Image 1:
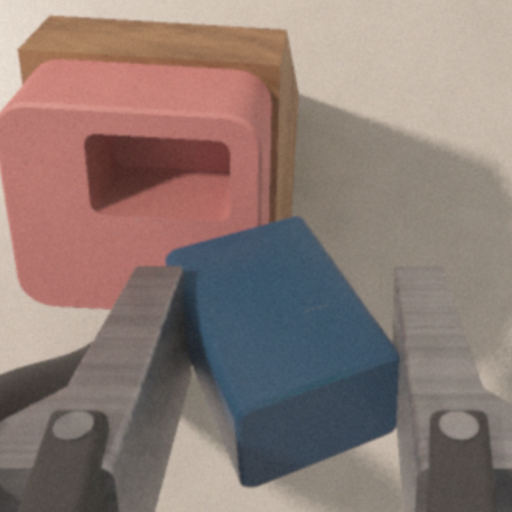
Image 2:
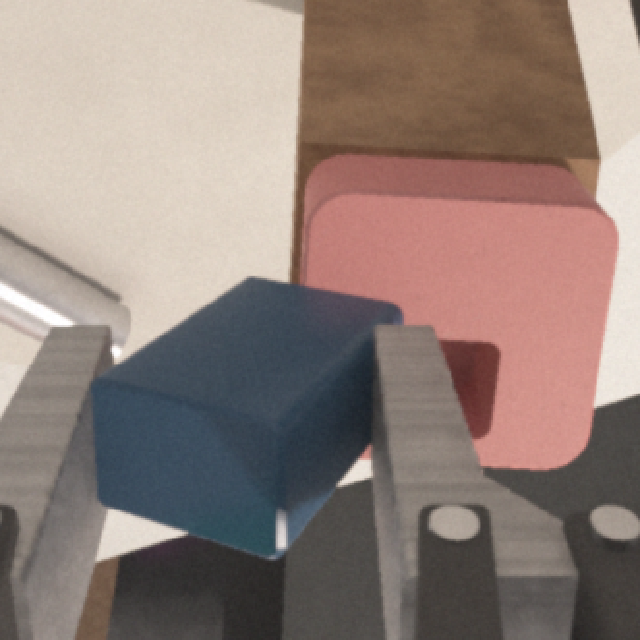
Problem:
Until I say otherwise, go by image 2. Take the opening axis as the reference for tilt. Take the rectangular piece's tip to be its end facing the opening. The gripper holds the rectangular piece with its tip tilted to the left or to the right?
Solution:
The tip is tilted to the right.
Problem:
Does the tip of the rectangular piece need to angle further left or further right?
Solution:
Further left
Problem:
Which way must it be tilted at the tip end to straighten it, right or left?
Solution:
left
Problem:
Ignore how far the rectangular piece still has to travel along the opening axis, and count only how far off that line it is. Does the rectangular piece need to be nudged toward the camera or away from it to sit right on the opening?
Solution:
Away from it
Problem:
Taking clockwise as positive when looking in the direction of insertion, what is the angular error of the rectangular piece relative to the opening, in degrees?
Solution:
-4°
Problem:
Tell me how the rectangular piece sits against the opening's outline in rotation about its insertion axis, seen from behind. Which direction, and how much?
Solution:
Counterclockwise, 4 degrees
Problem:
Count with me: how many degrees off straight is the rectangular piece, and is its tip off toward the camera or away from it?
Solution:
6 degrees, away from the camera.
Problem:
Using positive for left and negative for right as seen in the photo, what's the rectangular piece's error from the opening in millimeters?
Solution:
+13 mm
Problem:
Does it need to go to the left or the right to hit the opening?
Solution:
right
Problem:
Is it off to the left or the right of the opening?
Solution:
left
